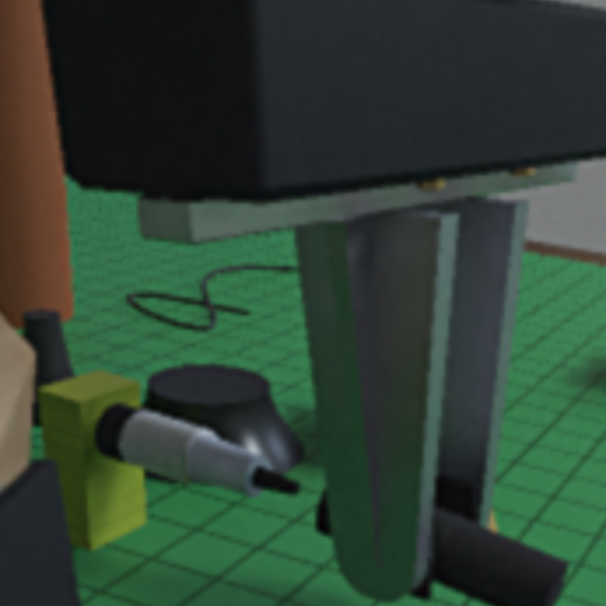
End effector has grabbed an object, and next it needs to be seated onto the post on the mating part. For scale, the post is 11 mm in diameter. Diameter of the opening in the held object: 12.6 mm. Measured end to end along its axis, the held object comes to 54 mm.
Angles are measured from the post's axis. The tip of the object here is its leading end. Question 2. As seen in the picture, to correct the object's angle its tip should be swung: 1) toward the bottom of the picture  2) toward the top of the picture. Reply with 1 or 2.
1

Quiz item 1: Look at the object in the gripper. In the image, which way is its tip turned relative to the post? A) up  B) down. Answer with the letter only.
A

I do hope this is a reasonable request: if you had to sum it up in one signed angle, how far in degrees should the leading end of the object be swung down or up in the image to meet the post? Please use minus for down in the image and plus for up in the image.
-4.5°

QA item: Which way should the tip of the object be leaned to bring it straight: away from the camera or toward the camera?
The tip should be leaned 8.1° away from the camera.

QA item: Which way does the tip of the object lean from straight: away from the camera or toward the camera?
The tip leans 8.1° toward the camera.

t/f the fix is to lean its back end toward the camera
true
